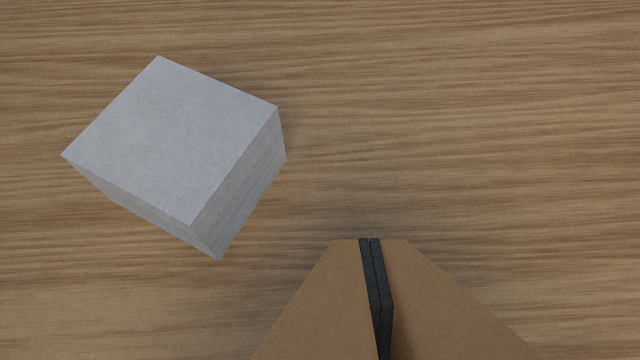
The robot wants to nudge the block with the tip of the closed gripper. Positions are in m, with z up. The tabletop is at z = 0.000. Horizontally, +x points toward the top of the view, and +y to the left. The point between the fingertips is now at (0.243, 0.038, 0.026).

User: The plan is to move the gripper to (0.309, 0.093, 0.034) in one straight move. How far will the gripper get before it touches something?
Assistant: About 0.040 m
